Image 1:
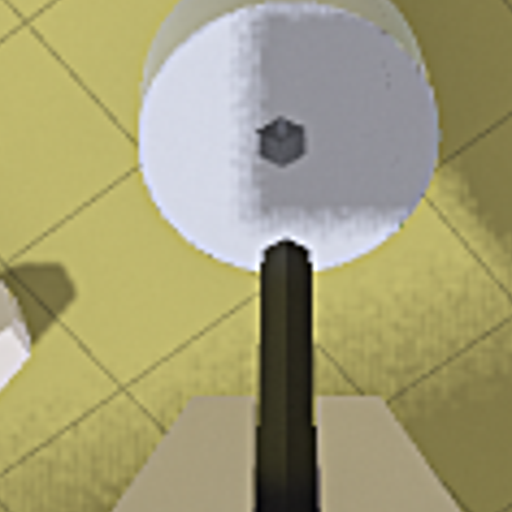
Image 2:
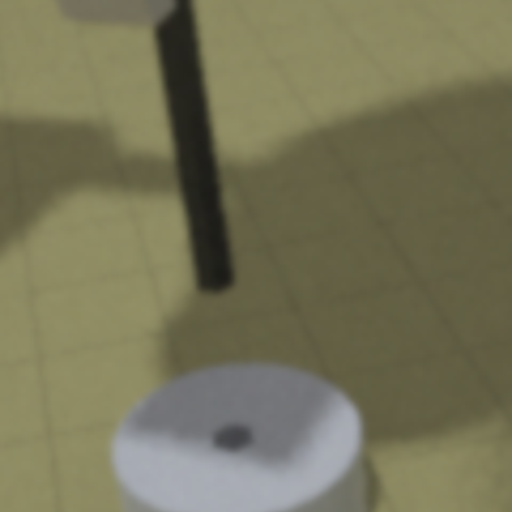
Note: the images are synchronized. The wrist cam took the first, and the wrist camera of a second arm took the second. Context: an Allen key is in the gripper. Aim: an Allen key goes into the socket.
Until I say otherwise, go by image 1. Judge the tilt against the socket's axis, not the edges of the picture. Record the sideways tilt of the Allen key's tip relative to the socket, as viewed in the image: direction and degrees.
Right, 3°
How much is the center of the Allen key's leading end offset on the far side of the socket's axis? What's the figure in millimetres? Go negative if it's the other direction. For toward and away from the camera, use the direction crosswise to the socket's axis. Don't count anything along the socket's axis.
1
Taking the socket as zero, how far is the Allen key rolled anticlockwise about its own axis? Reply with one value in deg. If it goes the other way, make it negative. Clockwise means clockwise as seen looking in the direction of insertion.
-1
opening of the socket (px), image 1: x=282, y=142
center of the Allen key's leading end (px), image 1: x=286, y=260
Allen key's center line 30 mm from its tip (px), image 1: x=286, y=454
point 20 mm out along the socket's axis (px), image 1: x=290, y=234
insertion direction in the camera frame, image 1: [-0.04, -0.31, 0.95]
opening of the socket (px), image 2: x=232, y=437
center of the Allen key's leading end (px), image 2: x=216, y=283
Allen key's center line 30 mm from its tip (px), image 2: x=177, y=42
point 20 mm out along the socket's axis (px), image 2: x=215, y=304
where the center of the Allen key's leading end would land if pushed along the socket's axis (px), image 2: x=236, y=442
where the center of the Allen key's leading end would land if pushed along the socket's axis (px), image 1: x=276, y=150
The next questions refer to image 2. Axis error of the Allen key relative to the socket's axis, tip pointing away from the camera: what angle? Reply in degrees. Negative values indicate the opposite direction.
2
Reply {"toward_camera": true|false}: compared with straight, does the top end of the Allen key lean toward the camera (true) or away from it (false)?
{"toward_camera": true}
